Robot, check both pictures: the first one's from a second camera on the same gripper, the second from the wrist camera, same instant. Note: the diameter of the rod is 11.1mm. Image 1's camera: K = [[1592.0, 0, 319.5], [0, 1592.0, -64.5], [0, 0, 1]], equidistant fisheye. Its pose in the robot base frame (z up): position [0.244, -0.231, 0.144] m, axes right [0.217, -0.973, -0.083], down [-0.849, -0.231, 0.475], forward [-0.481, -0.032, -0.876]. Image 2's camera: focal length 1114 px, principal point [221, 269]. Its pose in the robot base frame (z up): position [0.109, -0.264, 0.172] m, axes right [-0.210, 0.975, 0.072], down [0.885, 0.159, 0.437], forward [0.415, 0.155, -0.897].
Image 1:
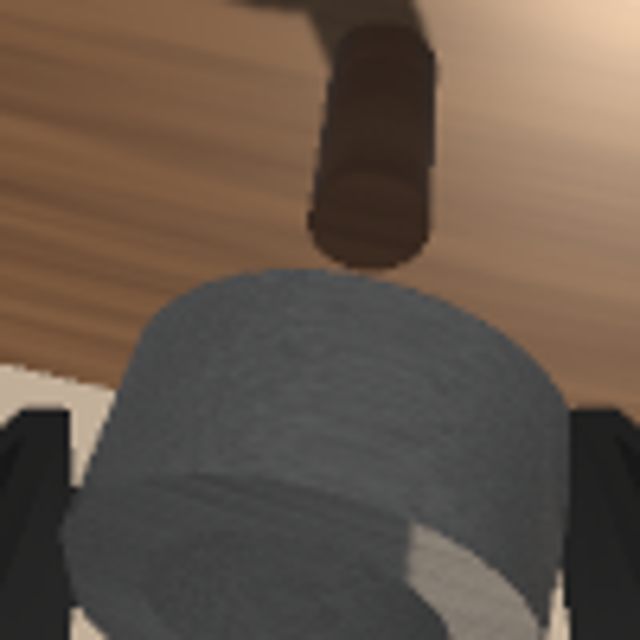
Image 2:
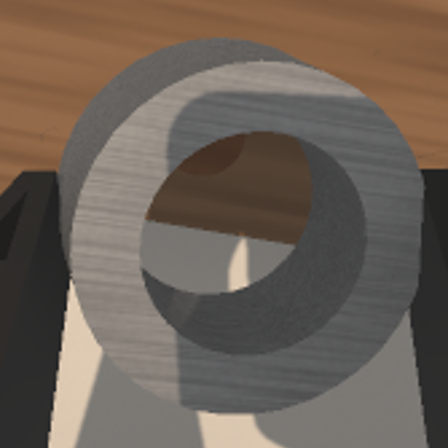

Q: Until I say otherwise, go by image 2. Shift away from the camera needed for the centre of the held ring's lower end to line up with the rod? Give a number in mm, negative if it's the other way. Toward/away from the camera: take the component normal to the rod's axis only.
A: 1
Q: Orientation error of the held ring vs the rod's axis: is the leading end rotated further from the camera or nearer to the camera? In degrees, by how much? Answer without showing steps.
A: Further, 6°
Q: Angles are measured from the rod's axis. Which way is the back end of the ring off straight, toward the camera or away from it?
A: Toward the camera, by 6°.
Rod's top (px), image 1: [369, 225]
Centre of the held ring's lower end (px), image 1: [350, 421]
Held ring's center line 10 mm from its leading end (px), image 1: [322, 524]
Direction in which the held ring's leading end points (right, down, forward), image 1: [0.23, -0.57, 0.79]
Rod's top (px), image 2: [203, 136]
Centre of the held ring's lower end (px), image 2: [215, 198]
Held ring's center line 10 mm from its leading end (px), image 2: [235, 222]
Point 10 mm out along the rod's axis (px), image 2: [207, 163]
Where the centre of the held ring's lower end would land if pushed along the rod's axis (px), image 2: [203, 130]
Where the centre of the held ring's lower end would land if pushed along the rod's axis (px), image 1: [368, 233]
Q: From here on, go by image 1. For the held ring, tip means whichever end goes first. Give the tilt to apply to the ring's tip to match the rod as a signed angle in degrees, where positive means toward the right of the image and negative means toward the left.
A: -8°
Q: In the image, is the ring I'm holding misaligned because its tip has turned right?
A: Yes
